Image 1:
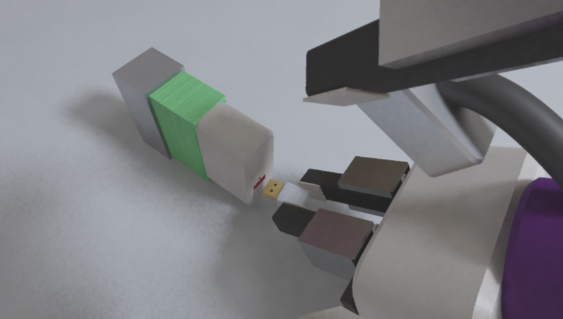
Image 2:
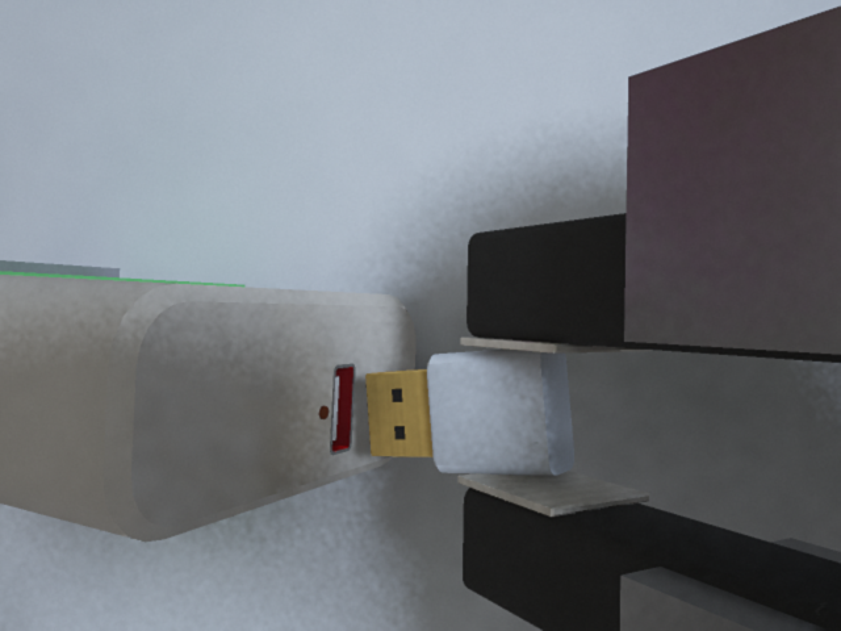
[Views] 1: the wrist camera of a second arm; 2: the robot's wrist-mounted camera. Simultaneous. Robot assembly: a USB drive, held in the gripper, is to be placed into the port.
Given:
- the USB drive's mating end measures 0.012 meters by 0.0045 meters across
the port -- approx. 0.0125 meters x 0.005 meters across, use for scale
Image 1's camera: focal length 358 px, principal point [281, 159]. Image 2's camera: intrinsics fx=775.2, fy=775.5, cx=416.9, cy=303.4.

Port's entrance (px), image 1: [259, 182]
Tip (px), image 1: [266, 186]
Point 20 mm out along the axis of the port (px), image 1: [283, 197]
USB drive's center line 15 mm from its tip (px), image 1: [286, 194]
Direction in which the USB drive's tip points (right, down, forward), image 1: [-0.88, -0.32, 0.35]
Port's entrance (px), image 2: [342, 408]
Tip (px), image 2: [376, 413]
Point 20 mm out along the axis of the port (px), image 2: [463, 424]
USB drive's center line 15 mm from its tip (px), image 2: [462, 411]
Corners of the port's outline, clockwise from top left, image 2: [335, 368], [353, 366], [349, 447], [331, 452]
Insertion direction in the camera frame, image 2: [-0.88, -0.05, 0.46]
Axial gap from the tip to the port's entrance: 6 mm
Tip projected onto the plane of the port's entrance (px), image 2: [342, 408]
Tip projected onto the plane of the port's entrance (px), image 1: [259, 182]
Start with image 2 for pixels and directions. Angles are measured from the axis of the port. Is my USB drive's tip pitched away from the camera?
Yes.
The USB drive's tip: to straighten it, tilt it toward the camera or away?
Toward, by 9°.
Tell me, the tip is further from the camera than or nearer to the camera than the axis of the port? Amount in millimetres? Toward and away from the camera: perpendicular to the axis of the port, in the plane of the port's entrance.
0 mm
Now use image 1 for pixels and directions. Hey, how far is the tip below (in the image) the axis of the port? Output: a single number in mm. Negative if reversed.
0
